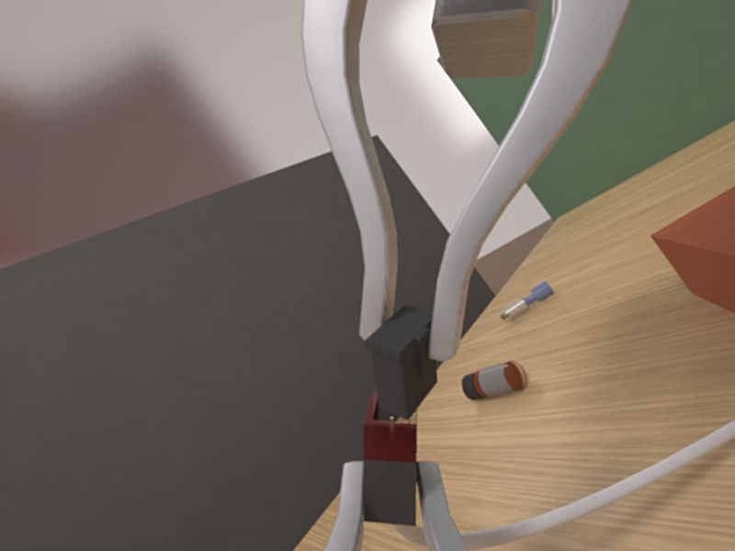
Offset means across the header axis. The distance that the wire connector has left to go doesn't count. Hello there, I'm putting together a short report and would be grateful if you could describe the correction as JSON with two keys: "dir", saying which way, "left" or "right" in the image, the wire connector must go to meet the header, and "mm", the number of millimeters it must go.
{"dir": "left", "mm": 4.2}
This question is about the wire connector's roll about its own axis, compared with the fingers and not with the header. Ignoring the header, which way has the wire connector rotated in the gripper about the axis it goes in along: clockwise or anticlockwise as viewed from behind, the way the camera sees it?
clockwise
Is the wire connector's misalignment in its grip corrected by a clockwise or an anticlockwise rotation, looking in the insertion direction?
Anticlockwise
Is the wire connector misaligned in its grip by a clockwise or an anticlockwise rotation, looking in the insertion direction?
Clockwise
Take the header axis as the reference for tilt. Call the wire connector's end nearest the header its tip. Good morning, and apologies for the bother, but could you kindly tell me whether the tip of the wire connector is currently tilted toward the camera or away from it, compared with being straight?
Away
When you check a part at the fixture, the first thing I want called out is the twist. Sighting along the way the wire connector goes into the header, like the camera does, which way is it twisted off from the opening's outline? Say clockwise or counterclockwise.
clockwise
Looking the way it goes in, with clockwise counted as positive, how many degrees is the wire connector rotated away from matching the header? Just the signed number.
+31
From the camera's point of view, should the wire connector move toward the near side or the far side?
Toward the far side.
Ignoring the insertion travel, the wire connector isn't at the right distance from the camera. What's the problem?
It's too close to the camera.
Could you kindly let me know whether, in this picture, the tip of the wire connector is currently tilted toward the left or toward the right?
The tip is tilted toward the right.
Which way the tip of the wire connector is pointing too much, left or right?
It points too much to the right.
